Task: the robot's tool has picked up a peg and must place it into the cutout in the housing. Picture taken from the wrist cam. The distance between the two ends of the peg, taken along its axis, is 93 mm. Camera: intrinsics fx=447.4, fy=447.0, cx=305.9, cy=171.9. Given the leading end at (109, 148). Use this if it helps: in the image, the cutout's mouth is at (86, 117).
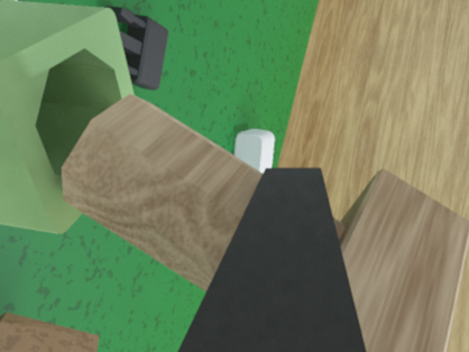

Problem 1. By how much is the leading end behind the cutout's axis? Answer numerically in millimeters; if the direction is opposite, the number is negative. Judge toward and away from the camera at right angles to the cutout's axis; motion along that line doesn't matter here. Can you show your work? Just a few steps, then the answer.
Leading end at (109, 148), cutout at (86, 117)
Gap along the axis ≈ 8.1 mm
Pushed straight in, it lands at (82, 145)
Its miss has a component of 1.5 px toward the viewer
Scale that way ≈ 2.41 px/mm
Offset = 1.5 / 2.41 = 0.6 mm
So: -0.6

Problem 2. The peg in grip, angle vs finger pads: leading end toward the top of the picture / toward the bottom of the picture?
Up

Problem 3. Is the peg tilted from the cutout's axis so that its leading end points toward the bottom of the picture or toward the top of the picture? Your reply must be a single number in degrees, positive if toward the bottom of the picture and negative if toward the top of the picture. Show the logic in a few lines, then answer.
Leading end at (109, 148)
50 mm back along its center line: (265, 248)
If it were straight, that would be at (289, 172)
The difference has a component of 80.5 px toward the bottom of the picture
At about 3.86 px/mm, that's 80.5 / 3.86 = 20.9 mm
Its back end leans asin(20.9 / 50) = 25° that way, so its leading end points toward the top of the picture
So: -25

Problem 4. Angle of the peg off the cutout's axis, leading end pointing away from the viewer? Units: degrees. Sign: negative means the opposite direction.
-6
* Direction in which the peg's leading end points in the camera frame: [-0.85, -0.53, 0.04]
